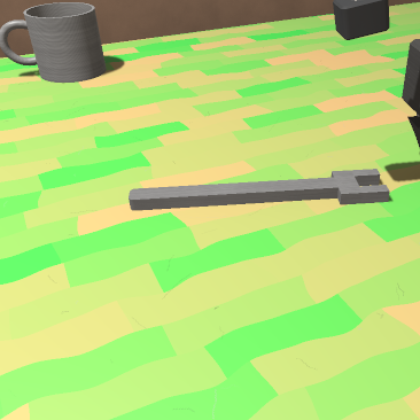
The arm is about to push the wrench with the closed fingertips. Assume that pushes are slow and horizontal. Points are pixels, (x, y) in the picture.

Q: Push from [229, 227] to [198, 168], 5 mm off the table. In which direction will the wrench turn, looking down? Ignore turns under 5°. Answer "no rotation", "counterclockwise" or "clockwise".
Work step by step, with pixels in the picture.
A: In the picture, it goes mostly up.
The center of mass is at [270, 191].
The push's line passes left of the center of mass.
Pushing up, left of the center of mass, turns it clockwise.
Answer: clockwise
